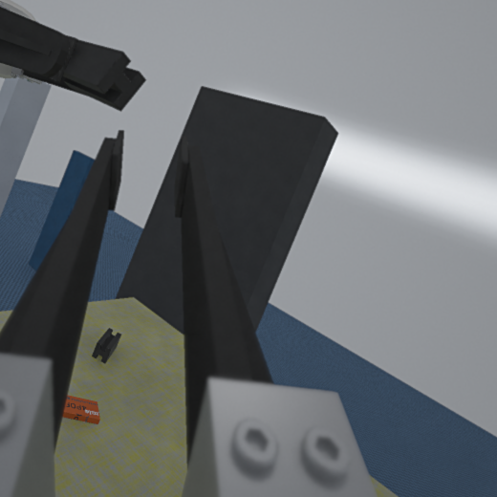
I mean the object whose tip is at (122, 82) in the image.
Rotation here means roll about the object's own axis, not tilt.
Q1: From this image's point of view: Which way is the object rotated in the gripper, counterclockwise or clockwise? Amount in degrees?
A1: clockwise, 18°
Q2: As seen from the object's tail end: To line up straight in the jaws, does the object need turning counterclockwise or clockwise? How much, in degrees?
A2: clockwise, 18°
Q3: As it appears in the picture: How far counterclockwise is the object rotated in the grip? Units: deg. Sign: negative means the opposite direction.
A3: -18
